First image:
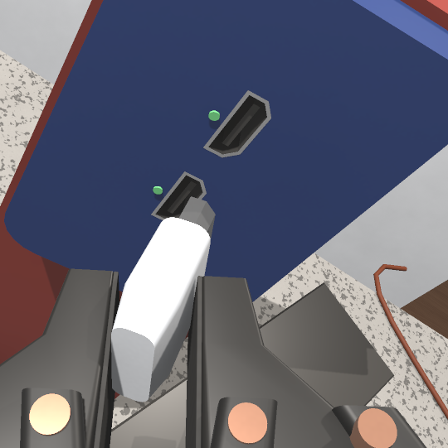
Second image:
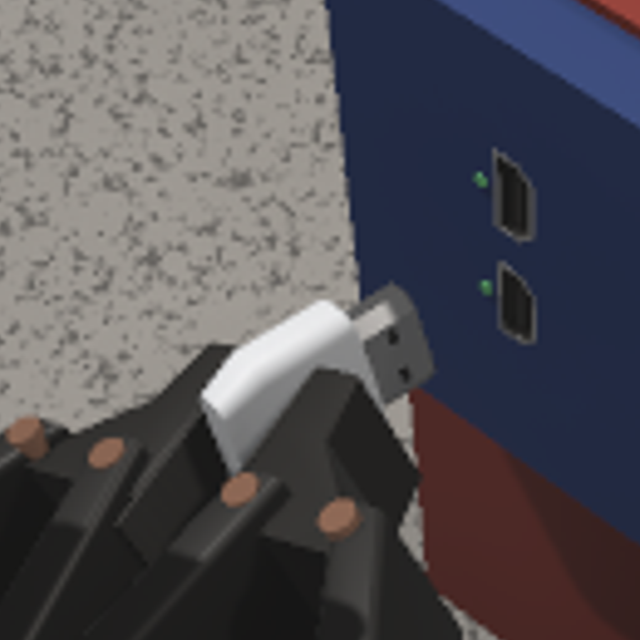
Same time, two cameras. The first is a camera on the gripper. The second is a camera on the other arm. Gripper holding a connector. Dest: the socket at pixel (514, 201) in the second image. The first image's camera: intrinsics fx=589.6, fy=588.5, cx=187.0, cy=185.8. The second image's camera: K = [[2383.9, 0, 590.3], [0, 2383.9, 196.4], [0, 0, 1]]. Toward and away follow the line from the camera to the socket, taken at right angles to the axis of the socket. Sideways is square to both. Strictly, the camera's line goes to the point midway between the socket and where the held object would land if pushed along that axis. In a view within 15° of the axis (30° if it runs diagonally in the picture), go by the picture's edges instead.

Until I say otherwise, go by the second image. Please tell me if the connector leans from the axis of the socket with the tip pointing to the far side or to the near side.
Near side
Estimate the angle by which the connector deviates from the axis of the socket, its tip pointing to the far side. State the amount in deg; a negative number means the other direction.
-3.9
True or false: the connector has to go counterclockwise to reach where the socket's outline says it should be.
False.
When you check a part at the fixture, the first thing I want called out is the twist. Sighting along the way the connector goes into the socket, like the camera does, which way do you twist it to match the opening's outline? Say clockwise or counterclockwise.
clockwise
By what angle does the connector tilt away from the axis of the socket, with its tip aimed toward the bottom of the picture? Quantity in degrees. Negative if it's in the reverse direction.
11.5
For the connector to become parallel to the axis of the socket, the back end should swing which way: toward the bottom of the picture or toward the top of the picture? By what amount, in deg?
Down, 11.5°
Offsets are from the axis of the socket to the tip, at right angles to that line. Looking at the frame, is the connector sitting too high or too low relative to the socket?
Too low
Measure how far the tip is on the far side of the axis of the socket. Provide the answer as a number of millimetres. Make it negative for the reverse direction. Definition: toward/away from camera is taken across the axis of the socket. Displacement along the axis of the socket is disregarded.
8.0
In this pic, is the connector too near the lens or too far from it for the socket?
Too far
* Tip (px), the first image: (199, 230)
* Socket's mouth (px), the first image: (239, 128)
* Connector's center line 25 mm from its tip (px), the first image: (141, 345)
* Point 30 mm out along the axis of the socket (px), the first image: (218, 258)
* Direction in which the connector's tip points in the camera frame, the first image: [0.33, -0.58, 0.74]
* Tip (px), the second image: (417, 332)
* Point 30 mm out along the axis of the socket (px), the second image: (354, 352)
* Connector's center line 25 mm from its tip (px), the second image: (251, 434)
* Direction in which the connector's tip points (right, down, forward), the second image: [0.78, -0.47, 0.41]
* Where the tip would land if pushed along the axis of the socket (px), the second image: (513, 240)
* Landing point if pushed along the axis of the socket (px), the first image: (214, 156)
